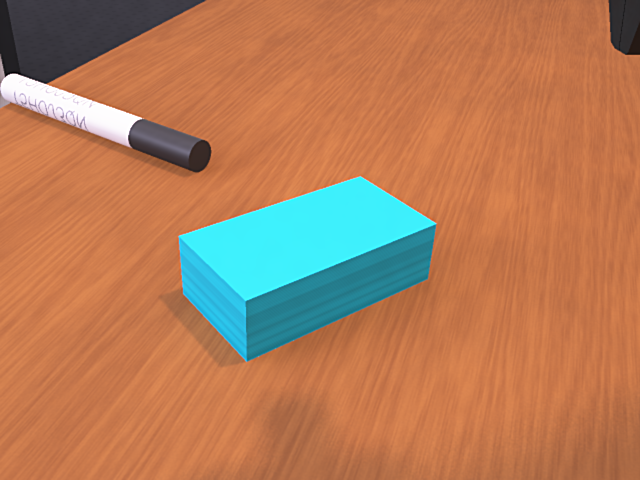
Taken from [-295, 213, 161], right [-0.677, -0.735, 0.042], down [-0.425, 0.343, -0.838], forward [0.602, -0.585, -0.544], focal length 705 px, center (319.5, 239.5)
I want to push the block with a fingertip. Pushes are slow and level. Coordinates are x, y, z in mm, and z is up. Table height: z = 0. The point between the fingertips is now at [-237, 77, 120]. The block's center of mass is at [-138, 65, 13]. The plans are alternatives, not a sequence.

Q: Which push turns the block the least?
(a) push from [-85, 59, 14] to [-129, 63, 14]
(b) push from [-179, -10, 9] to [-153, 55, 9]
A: (a)
